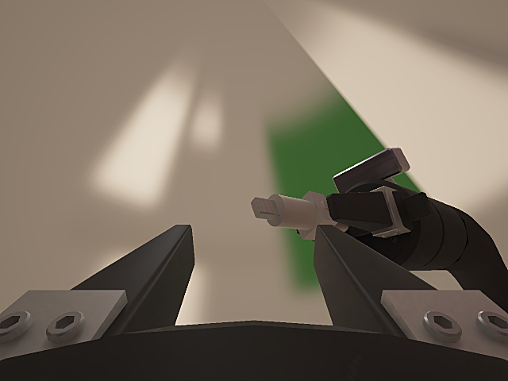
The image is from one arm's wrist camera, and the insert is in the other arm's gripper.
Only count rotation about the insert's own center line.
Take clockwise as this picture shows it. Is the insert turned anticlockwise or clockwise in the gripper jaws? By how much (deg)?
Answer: 19 degrees anticlockwise
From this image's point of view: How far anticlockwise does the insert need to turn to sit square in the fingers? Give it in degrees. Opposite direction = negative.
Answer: -19
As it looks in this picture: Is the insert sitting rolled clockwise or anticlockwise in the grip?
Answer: anticlockwise
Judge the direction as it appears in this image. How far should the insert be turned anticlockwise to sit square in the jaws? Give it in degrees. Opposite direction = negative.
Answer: -19
